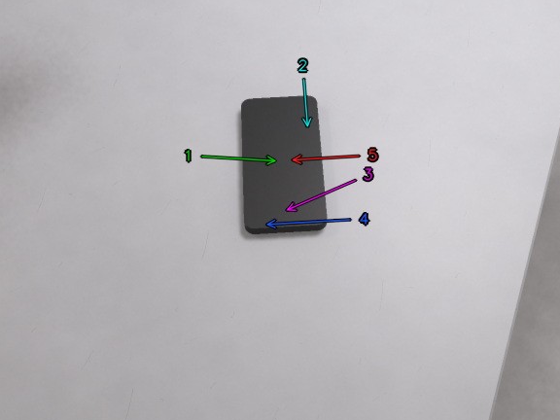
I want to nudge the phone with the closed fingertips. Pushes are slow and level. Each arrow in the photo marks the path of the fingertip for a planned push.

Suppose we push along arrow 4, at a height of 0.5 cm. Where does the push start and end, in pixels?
From [350, 219] to [267, 224]

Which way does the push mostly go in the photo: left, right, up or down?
left

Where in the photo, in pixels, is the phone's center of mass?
[282, 161]

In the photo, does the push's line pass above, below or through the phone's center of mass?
Below it

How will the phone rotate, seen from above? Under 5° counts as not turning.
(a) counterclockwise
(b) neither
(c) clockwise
c
